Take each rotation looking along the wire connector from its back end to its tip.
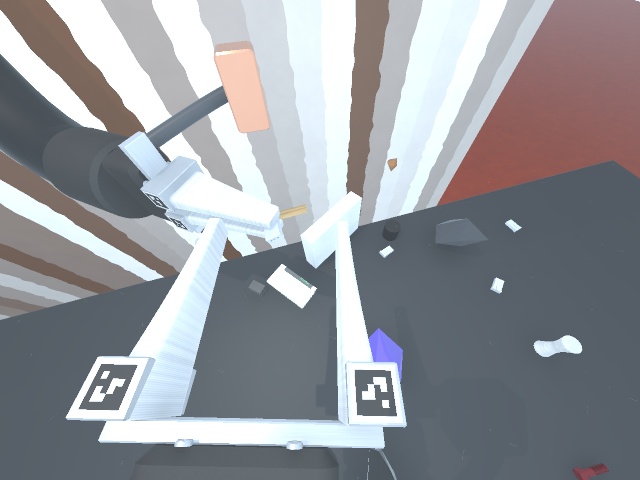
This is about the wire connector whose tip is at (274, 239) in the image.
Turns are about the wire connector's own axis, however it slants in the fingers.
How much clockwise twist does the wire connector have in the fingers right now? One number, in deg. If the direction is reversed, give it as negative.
18.3
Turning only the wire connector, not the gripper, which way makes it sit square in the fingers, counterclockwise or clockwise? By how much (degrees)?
Counterclockwise, 18.3°
